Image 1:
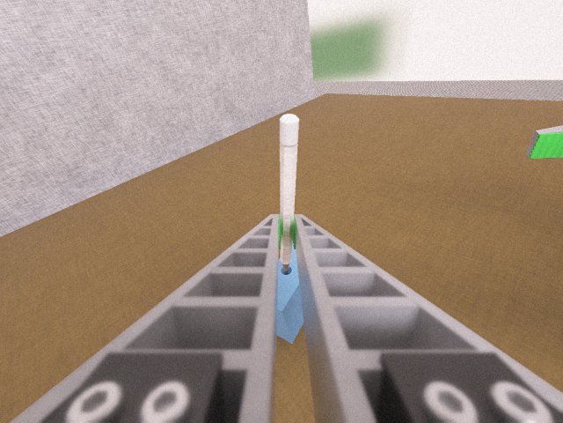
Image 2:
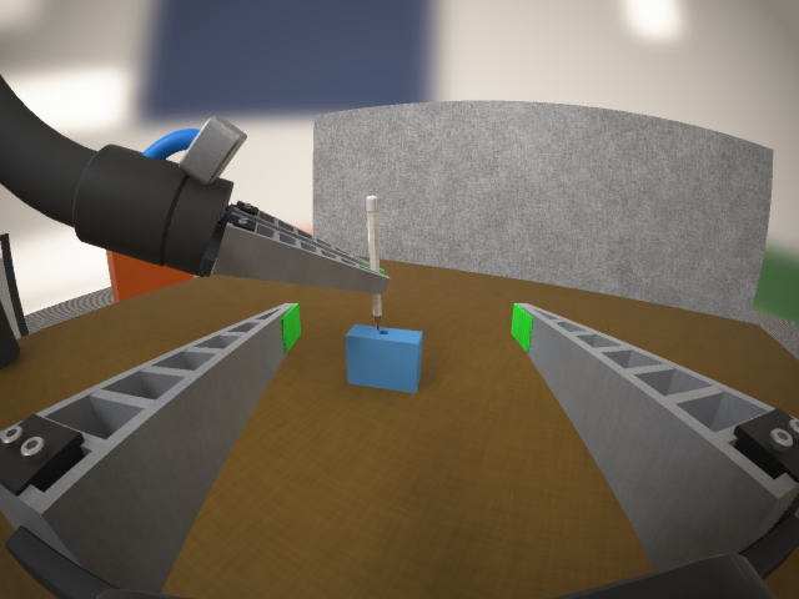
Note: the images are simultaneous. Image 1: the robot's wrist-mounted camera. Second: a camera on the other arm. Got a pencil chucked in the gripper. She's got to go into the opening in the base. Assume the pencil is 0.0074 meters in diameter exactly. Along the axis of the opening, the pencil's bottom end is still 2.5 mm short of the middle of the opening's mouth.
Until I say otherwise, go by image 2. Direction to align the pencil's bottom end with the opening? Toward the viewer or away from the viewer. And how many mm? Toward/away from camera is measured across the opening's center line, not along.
Away, 1.0 mm
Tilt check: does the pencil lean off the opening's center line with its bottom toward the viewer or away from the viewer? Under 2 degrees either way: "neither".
Away
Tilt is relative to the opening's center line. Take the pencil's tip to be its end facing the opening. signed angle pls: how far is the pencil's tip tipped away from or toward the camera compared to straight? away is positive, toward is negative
+11°
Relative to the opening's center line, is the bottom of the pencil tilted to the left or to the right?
Right
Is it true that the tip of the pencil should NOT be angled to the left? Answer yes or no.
no
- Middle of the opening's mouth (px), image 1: [286, 270]
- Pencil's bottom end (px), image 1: [285, 273]
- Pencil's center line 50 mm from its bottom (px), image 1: [286, 225]
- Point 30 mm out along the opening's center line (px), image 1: [279, 241]
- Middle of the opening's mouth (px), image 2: [383, 332]
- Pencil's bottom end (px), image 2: [378, 330]
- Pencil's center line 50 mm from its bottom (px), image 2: [375, 276]
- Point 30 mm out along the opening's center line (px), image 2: [383, 298]
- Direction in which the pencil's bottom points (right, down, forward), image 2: [0.02, 0.87, 0.50]
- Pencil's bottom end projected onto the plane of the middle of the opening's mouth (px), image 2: [378, 333]
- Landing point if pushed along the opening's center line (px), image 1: [286, 275]
